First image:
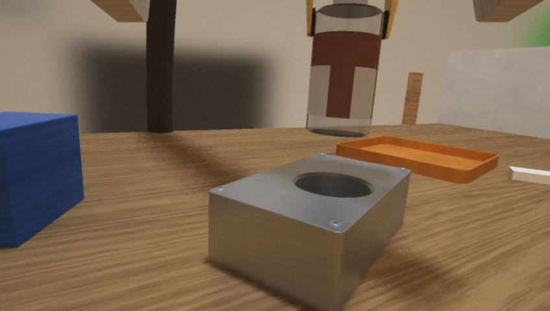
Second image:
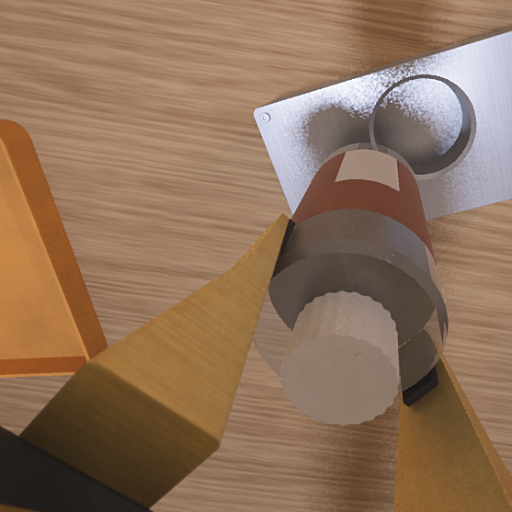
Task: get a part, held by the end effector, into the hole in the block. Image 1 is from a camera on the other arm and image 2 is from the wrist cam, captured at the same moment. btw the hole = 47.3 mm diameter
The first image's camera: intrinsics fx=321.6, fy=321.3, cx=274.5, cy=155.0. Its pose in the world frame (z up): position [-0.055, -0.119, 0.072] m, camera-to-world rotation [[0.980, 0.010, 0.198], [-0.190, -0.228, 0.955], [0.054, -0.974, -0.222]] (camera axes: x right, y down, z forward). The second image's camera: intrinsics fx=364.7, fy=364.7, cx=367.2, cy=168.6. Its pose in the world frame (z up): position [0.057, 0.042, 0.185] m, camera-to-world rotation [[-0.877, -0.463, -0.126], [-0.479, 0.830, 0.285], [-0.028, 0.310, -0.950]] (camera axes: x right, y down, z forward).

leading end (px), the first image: (337,132)
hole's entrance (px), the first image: (332,183)
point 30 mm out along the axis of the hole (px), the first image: (337,136)
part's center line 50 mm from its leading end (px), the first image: (344,60)
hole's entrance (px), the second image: (422,129)
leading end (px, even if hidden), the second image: (365,192)
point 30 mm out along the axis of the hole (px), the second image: (431,144)
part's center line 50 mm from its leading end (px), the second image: (356,256)
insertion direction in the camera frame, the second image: [0.03, -0.31, 0.95]
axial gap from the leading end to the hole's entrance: 27.2 mm
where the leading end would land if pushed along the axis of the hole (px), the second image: (367,172)
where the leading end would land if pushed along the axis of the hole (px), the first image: (333,169)
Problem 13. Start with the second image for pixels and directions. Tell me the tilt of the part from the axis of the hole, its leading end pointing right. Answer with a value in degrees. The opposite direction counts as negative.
1
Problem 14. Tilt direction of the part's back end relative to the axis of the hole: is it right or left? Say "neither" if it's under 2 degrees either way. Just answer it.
neither
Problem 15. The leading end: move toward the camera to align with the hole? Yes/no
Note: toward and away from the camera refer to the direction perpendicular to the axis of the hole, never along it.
yes
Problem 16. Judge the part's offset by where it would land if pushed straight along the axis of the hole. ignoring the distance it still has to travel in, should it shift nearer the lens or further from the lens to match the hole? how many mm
nearer the lens, 16.9 mm
